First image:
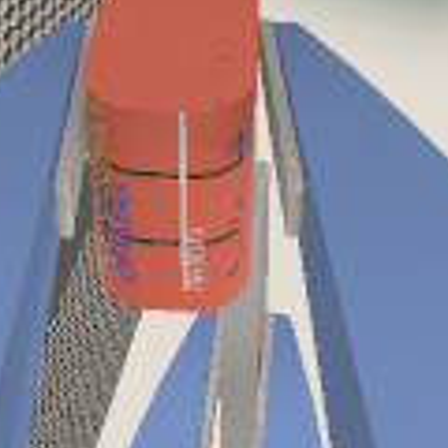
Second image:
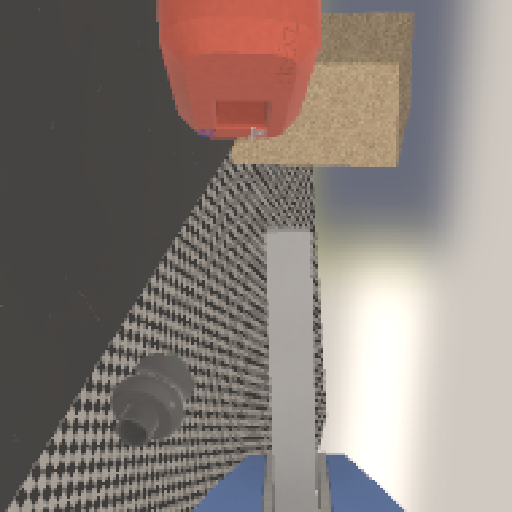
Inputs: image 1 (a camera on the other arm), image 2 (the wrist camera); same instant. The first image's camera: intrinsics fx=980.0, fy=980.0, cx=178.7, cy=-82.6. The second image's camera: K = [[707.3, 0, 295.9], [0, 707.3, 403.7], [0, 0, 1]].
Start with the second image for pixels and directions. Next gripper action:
Tilt the held part's tail end 2° closer to the camera, pivoting on its tip. Roll it 6° clockwise, as seen from its tail end. Shift the held part 6.3 mm left and 10.7 mm closer to the camera. Then guide it straight in.

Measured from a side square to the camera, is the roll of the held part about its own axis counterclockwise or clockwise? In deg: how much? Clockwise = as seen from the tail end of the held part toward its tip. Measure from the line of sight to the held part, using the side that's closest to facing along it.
2° counterclockwise
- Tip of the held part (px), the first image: (243, 185)
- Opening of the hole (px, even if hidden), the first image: (189, 166)
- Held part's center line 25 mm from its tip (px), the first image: (243, 293)
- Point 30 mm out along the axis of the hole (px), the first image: (192, 316)
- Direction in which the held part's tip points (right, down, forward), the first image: [-0.04, -0.84, -0.54]
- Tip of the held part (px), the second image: (289, 231)
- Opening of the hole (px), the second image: (241, 116)
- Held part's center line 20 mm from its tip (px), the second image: (292, 364)
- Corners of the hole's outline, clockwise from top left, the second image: (214, 101), (269, 102), (265, 128), (217, 128)
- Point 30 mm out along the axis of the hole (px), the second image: (247, 343)
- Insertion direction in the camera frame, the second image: [-0.02, -0.99, -0.11]
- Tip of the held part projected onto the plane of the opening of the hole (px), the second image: (287, 137)
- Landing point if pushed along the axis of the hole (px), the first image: (245, 114)

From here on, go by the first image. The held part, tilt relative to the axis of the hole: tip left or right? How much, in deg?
1° left

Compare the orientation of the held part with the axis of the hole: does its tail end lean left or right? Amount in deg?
1° right
